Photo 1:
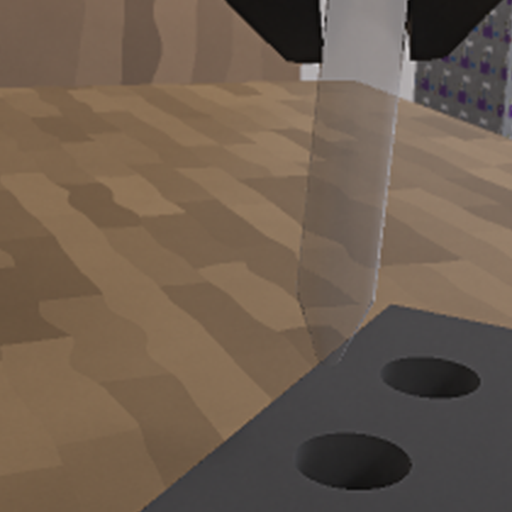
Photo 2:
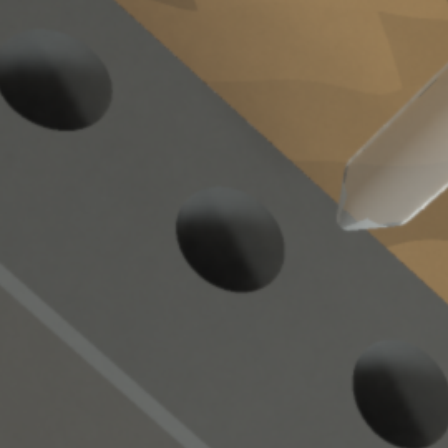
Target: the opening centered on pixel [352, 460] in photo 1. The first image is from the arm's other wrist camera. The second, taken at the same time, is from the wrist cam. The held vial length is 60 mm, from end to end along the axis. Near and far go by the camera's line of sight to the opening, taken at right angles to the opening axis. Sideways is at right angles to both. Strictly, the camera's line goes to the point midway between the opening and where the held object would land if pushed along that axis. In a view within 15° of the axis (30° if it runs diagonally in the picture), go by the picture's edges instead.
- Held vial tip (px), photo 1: (327, 362)
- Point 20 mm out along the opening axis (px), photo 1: (366, 261)
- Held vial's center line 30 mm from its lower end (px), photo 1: (359, 78)
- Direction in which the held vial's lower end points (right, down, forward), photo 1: [-0.11, 0.98, 0.17]
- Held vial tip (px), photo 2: (345, 220)
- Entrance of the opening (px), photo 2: (231, 238)
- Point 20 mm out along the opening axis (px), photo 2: (330, 136)
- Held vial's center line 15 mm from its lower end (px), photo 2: (422, 149)
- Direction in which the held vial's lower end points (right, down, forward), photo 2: [-0.56, 0.50, 0.67]
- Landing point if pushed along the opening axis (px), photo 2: (316, 248)
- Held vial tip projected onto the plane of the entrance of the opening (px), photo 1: (324, 418)
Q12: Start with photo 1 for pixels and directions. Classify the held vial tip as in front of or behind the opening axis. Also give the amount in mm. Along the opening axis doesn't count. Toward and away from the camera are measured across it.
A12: Behind, 8.8 mm
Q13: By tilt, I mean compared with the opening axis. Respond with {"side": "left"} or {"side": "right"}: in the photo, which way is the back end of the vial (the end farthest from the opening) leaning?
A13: {"side": "right"}
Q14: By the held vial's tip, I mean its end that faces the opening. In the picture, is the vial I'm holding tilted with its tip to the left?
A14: Yes
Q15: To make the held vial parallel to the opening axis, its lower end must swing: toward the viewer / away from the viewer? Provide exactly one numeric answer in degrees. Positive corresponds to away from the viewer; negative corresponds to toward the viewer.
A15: -0.8
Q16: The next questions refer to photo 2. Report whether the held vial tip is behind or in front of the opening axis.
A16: Behind
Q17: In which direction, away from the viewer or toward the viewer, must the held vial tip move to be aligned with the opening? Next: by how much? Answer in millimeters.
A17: Toward, 6.5 mm
